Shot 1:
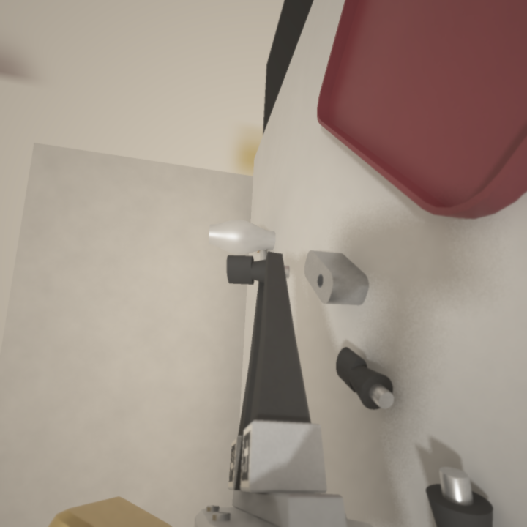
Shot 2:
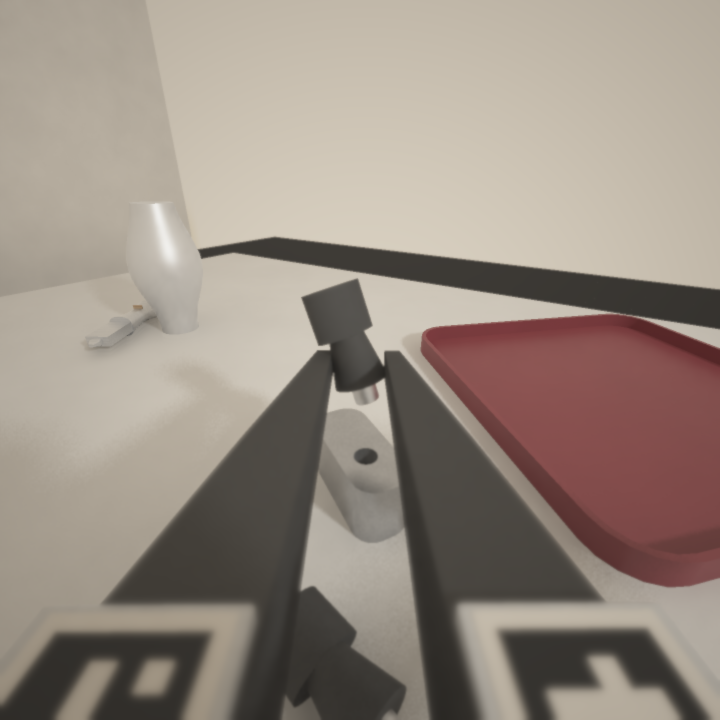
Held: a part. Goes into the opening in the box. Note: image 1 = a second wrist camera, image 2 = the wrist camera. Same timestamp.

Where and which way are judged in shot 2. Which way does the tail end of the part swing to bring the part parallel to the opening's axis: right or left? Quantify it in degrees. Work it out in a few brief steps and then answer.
Leading end at (367, 399)
30 mm back along its center line: (336, 306)
If it were straight, that would be at (369, 306)
The difference has a component of 34.0 px left
At about 3.59 px/mm, that's 34.0 / 3.59 = 9.5 mm
Its tail end leans asin(9.5 / 30) = 18° that way, so its leading end points right
Answer: right, 18 degrees

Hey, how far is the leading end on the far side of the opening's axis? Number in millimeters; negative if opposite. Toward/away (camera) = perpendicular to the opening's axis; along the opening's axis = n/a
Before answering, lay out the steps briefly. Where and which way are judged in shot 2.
Shot 2: leading end at (367, 399), opening at (365, 456)
Shot 1: leading end at (289, 271), opening at (320, 280)
Let g be the gap along the axis, d the offset away from shot 2's camera, and s the offset to the right in shot 2
s ≈ 0.3 mm
In shot 2 it looks 16.8 mm out along the axis: 0.75 g + 0.66 d = 16.8
In shot 1 it looks -3.8 mm across the axis (down is positive): -0.82 d - 0.58 s = -3.8
Solving: g = 18.5 mm, d = 4.4 mm
Answer: +4.4

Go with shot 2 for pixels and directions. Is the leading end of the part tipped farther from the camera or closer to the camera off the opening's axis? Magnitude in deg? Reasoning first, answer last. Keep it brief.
If it were straight, the part would be seen about 57° from end-on
It's seen about 70° from end-on
Its tail end leans 70 - 57 = 13° farther from the camera, so its leading end points closer to the camera
Answer: closer, 13 degrees
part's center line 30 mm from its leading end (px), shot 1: (238, 269)
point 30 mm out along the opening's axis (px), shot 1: (269, 277)
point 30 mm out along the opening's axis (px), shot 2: (367, 373)
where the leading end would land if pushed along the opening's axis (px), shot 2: (366, 446)
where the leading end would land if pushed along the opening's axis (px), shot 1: (318, 274)

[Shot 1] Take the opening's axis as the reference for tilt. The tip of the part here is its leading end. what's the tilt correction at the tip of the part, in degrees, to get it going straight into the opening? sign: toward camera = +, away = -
-22°

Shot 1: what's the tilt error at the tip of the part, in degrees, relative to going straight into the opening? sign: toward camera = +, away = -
+22°
